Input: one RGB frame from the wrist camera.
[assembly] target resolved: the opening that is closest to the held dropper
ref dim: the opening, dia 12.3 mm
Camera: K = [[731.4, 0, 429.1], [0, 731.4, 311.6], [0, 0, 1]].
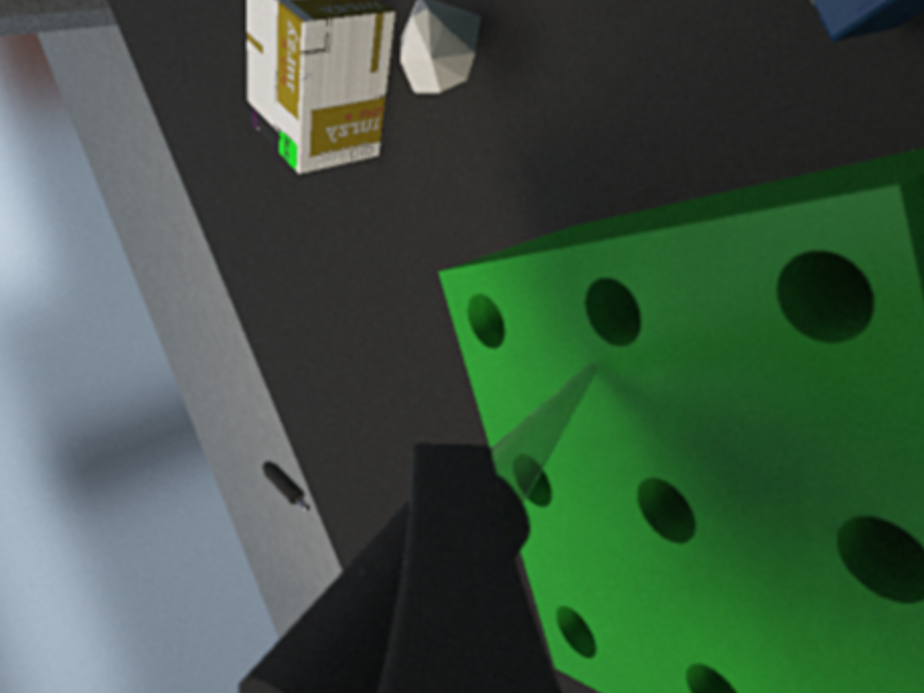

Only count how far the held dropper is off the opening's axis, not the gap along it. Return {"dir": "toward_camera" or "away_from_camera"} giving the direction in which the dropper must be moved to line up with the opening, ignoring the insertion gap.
{"dir": "toward_camera"}
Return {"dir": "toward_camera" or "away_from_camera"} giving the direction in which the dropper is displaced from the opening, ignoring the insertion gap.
{"dir": "away_from_camera"}
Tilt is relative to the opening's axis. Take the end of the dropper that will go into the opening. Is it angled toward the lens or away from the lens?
Away from the lens
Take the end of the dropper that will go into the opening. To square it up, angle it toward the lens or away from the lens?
Toward the lens
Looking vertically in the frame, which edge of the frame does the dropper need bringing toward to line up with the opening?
The top edge
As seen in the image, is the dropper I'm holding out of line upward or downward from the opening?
downward
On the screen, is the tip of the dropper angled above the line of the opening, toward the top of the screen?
Yes
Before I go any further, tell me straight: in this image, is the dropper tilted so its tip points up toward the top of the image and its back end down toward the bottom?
Yes
